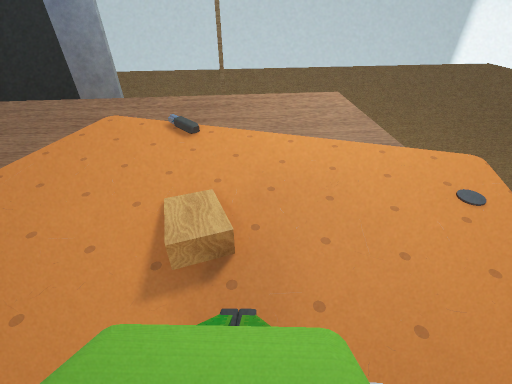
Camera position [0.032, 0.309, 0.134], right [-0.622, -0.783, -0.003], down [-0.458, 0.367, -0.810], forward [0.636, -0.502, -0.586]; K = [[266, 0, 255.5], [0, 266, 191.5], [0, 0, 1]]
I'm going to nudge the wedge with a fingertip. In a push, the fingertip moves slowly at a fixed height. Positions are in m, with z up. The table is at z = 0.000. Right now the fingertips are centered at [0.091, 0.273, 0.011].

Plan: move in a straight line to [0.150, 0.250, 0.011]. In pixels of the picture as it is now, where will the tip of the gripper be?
[216, 227]

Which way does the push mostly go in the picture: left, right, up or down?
up

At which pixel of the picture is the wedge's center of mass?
[196, 224]

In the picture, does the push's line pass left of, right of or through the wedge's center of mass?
Right of it

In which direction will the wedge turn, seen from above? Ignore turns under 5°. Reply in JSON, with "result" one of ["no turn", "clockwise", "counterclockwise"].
{"result": "counterclockwise"}

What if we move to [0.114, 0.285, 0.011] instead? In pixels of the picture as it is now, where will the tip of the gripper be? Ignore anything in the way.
[194, 296]

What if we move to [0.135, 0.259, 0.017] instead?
[215, 240]
